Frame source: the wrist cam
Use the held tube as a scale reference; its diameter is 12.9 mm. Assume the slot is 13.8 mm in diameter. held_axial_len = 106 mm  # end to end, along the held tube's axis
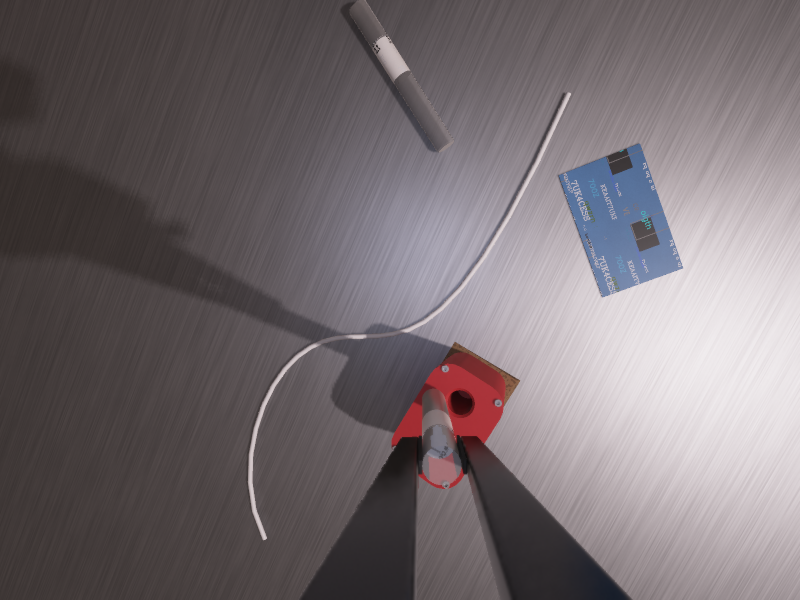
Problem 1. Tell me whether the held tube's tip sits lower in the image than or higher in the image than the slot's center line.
higher
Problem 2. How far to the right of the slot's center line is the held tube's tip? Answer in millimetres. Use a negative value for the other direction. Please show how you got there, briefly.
Tip at (433, 399), slot at (459, 403)
Gap along the axis ≈ 2.9 mm
Pushed straight in, it lands at (434, 398)
Its miss has a component of 25.5 px to the left
Scale that way ≈ 1.78 px/mm
Offset = 25.5 / 1.78 = 14.3 mm
Final answer: -14.3
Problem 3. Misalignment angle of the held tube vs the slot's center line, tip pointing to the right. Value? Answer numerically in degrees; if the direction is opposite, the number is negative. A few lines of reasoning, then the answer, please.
Tip at (433, 399)
50 mm back along its center line: (436, 422)
If it were straight, that would be at (414, 422)
The difference has a component of 21.4 px to the right
At about 2.19 px/mm, that's 21.4 / 2.19 = 9.8 mm
Its rear end leans asin(9.8 / 50) = 11° that way, so its tip points to the left
Final answer: -11
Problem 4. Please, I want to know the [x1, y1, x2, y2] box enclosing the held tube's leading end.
[422, 389, 443, 410]
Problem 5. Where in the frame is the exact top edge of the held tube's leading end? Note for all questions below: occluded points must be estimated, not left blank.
(433, 389)
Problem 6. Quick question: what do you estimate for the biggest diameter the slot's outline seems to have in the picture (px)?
26
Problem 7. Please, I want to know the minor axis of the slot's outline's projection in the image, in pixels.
24
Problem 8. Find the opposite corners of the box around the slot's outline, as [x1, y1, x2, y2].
[447, 390, 472, 415]
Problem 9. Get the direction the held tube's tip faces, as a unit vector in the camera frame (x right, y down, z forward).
[0.05, 0.01, 1.00]
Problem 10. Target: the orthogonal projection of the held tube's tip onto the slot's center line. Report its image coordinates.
(459, 404)
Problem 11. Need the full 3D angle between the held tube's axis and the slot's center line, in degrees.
11
